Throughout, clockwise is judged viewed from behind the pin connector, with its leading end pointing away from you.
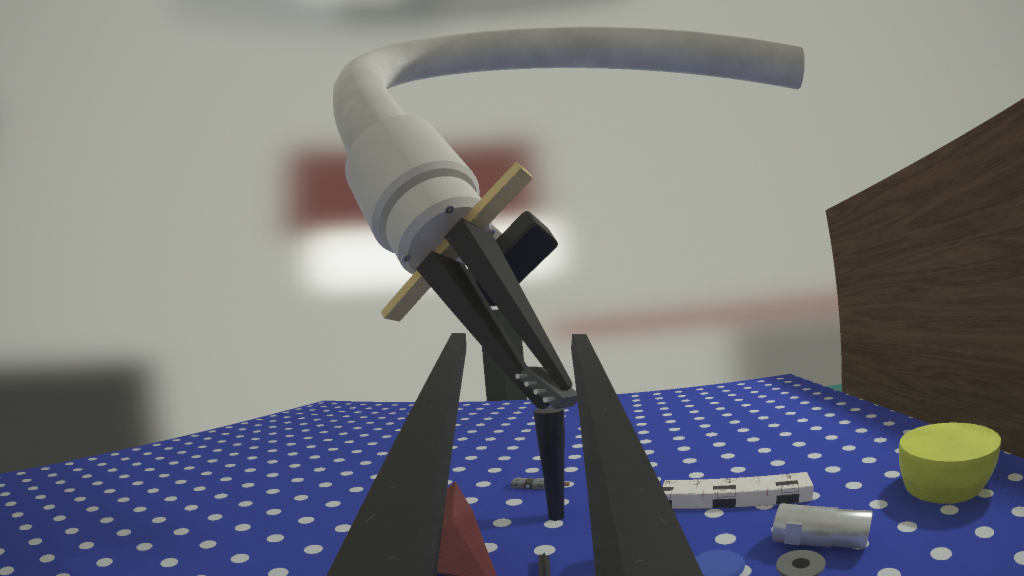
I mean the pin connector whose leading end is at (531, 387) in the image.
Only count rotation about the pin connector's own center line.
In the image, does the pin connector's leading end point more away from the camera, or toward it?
toward

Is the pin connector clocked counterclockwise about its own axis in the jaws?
no

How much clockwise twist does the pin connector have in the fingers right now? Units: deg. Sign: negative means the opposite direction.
15
